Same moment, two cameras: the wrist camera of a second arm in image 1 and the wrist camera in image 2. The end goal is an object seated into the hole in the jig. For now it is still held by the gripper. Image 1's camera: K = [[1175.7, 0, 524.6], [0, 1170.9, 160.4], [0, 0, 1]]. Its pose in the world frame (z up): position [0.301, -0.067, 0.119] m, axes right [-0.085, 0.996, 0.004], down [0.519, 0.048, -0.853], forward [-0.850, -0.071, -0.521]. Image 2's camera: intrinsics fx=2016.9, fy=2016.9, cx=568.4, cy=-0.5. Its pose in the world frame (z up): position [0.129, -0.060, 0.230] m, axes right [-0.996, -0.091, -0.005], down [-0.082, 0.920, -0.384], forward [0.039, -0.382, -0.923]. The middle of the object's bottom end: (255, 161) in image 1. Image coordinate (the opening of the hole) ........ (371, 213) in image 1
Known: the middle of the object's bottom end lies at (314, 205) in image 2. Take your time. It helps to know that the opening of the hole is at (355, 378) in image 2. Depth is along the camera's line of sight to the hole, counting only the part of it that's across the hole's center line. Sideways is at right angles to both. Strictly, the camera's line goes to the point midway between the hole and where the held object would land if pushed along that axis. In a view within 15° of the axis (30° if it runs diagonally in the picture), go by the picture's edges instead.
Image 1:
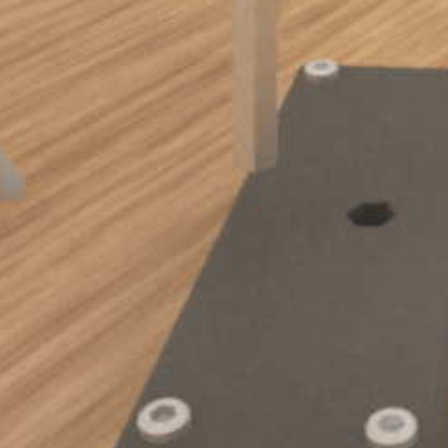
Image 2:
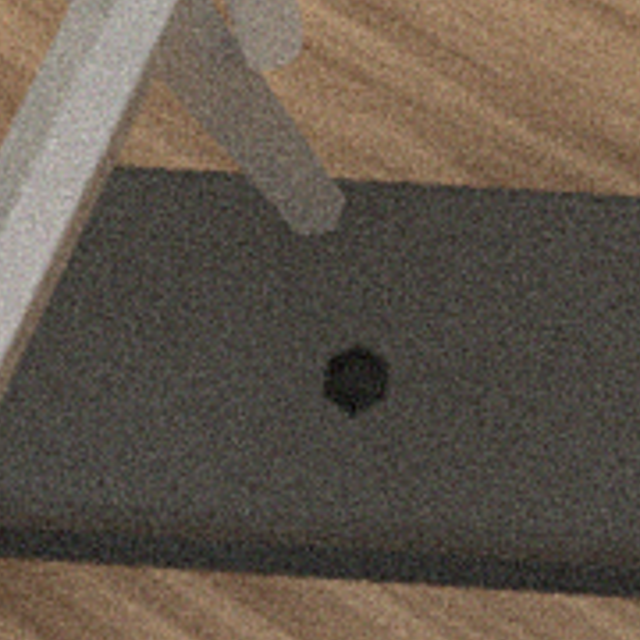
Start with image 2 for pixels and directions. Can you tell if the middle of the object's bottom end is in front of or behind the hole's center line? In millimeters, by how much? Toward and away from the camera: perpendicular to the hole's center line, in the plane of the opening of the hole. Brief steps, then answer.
Image 2: bottom at (314, 205), hole at (355, 378)
Image 1: bottom at (255, 161), hole at (371, 213)
Let g be the gap along the axis, d the offset away from image 2's camera, and s the offset to the right in image 2
s ≈ 3.4 mm
In image 2 it looks 17.7 mm out along the axis: 0.23 g + 0.97 d - 0.03 s = 17.7
In image 1 it looks 8.8 mm out along the axis: 0.83 g - 0.16 d + 0.53 s = 8.8
Solving: g = 11.4 mm, d = 15.6 mm
So: behind, 15.6 mm

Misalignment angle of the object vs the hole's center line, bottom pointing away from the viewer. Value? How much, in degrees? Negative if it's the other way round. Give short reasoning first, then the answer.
If it were straight, the object would be seen about 18° from end-on
It's seen about 12° from end-on
Its top leans 18 - 12 = 6° toward the viewer, so its bottom points away from the viewer
So: 6

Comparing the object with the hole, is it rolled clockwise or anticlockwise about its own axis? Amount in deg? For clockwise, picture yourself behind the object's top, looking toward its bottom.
clockwise, 19°
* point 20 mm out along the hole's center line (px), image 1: (362, 97)
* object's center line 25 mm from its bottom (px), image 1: (256, 3)
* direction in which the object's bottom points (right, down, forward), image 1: [-0.13, 0.84, 0.52]
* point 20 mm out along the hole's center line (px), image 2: (334, 334)
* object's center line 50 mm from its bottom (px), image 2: (230, 97)
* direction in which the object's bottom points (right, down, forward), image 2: [0.01, 0.27, 0.96]
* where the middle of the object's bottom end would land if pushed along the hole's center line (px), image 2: (327, 236)
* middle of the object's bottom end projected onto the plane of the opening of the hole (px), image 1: (264, 226)

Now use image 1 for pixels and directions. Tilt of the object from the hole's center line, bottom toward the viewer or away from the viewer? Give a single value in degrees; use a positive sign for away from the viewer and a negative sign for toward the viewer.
2

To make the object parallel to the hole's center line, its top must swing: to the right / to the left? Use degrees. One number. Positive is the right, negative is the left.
-7
